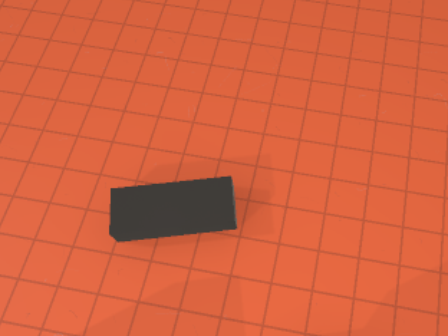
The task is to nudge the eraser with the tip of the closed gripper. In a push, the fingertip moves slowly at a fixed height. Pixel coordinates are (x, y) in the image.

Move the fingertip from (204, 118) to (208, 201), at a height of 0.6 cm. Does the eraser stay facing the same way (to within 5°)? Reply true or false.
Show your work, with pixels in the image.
In the image, it goes mostly down.
The center of mass is at (174, 209).
The push's line passes right of the center of mass.
Pushing down, right of the center of mass, turns it clockwise.
Answer: false
